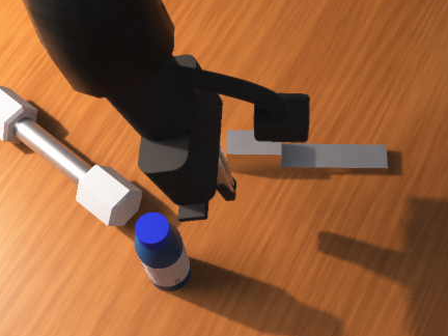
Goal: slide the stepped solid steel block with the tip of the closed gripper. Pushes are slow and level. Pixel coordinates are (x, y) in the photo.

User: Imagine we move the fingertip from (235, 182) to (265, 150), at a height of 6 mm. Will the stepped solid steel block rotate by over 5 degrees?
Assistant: Yes
